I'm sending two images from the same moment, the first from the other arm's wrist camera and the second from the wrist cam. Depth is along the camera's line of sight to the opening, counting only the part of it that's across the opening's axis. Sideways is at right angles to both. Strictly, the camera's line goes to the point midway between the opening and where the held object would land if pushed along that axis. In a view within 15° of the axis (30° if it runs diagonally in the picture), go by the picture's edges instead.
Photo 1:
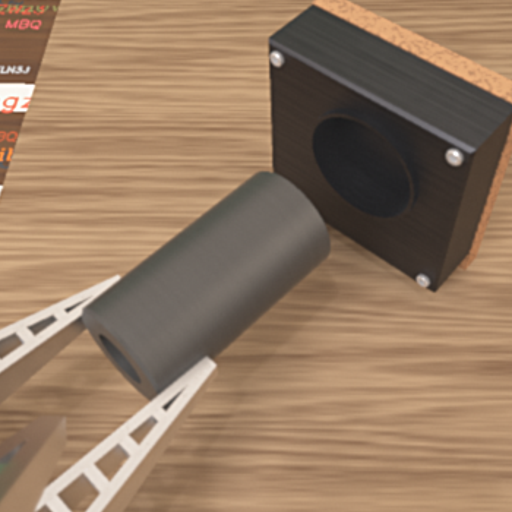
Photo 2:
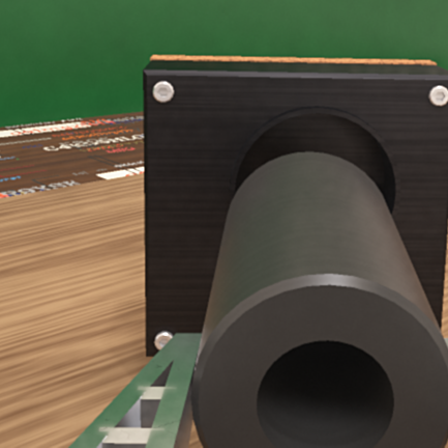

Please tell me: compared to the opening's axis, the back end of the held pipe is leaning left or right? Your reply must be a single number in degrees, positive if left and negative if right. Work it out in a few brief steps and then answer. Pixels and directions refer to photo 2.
Tip at (308, 232)
50 mm back along its center line: (317, 328)
If it were straight, that would be at (336, 324)
The difference has a component of 18.6 px left
At about 5.85 px/mm, that's 18.6 / 5.85 = 3.2 mm
Its back end leans asin(3.2 / 50) = 4° that way, so its tip points right
Final answer: 4
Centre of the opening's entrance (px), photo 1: (359, 169)
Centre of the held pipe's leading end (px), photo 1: (289, 217)
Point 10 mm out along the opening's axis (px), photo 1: (342, 185)
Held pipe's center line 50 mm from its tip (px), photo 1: (179, 308)
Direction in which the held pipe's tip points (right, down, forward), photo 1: [0.70, -0.59, 0.41]
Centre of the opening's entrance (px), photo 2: (315, 193)
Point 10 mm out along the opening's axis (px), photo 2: (319, 203)
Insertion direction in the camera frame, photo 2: [-0.08, -0.20, 0.98]
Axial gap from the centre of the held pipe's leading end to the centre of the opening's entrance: 33.0 mm
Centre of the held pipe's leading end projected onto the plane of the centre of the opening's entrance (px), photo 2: (296, 194)
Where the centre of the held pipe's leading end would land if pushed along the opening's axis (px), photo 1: (347, 162)
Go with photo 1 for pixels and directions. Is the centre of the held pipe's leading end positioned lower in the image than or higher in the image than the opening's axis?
Higher
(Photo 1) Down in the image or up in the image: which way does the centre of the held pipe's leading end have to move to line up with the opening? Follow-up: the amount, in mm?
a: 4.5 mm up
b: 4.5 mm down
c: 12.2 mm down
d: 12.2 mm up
b
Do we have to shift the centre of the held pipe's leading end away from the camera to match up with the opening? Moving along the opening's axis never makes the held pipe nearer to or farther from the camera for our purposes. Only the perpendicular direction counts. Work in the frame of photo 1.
No
